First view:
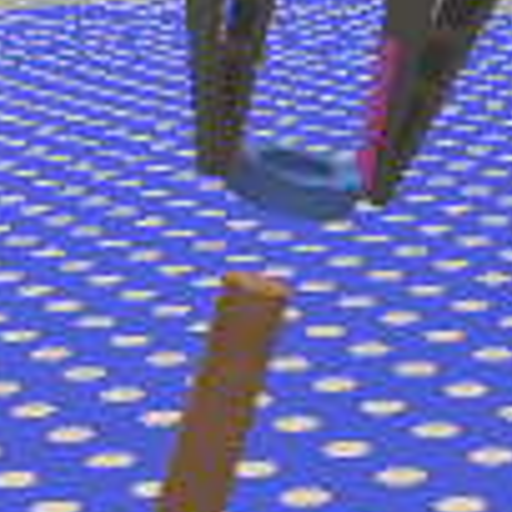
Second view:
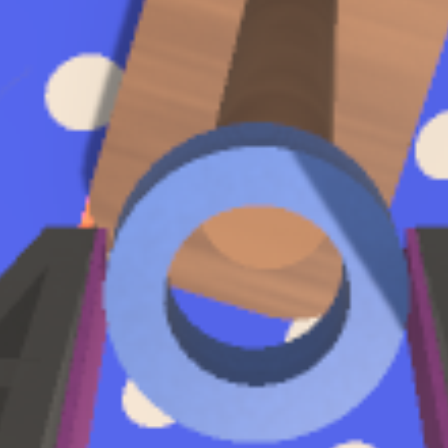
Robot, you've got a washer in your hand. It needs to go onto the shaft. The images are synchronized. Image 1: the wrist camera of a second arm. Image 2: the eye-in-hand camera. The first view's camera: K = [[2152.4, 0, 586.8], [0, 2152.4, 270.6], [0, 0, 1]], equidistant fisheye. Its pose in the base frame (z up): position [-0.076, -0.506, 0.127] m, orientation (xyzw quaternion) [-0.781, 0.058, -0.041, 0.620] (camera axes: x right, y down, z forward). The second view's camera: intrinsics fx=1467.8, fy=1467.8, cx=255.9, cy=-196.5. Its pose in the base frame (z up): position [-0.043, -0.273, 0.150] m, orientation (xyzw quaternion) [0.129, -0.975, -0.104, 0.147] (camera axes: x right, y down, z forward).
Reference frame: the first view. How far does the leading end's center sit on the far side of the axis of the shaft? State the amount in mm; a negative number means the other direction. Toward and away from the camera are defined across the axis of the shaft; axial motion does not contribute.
-1.8
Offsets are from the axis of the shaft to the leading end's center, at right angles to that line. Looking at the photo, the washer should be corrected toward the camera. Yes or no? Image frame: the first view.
No
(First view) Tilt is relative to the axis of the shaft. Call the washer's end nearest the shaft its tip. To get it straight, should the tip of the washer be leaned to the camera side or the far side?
Lean it 5.7° to the camera side.
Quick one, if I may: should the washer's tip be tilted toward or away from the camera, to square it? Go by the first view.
Toward
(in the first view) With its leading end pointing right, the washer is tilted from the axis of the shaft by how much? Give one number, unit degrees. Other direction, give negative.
3.4
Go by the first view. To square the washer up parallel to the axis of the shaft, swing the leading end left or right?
left
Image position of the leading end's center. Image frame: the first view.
(289,198)
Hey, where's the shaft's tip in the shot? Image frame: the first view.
(257,282)
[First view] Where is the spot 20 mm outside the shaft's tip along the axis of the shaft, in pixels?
(303,139)
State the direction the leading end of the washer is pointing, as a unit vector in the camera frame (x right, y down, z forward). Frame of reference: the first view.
[-0.27, 0.92, 0.27]
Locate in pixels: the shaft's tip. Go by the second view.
(265,205)
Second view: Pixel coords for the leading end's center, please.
(255,262)
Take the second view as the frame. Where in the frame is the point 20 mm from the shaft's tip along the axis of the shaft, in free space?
(244,358)
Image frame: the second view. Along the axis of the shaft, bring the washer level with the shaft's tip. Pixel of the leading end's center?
(266,179)
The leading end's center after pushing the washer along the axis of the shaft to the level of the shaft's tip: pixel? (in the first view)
(261,287)
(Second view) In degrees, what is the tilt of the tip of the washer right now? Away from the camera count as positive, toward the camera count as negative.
+4.8°
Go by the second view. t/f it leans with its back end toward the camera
true
